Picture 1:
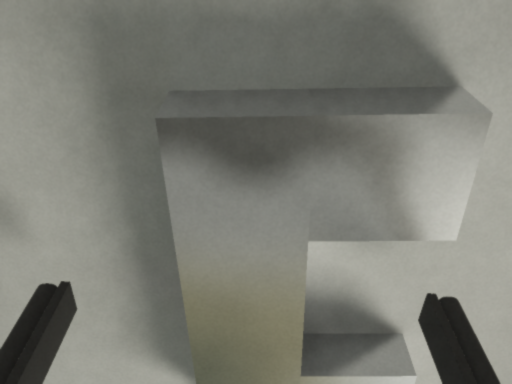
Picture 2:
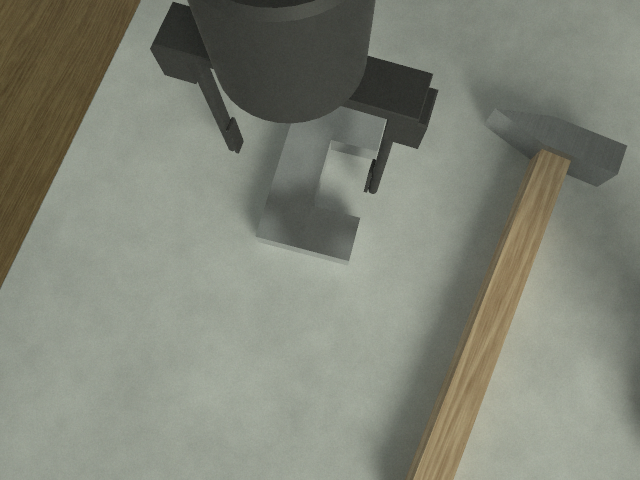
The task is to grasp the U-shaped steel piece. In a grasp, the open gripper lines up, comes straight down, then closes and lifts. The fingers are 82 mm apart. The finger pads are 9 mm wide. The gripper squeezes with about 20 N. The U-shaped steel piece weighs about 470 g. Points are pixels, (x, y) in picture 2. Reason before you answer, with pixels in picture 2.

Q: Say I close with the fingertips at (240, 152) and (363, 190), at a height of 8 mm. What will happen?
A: Way in: clear.
The fingers overlap it by 6 mm from their tips.
Width at the pads: 27 mm
Once gripped, the pads press on it head-on.
Weight: about 470 g
Center of mass: (317, 175), 12 mm horizontally from the middle of where it's gripped
The pads can hold that.
Answer: It's held firmly, and lifts cleanly.
